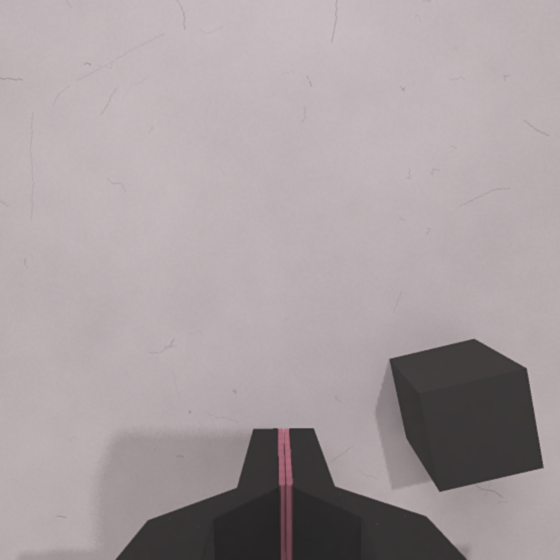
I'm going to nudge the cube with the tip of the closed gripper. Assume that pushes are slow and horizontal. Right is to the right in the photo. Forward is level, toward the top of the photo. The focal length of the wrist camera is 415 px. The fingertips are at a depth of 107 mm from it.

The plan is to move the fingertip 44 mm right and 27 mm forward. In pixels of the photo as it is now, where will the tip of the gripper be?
[457, 367]

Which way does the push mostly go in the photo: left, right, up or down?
right

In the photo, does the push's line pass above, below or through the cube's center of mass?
Above it

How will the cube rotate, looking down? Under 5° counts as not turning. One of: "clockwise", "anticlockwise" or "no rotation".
clockwise
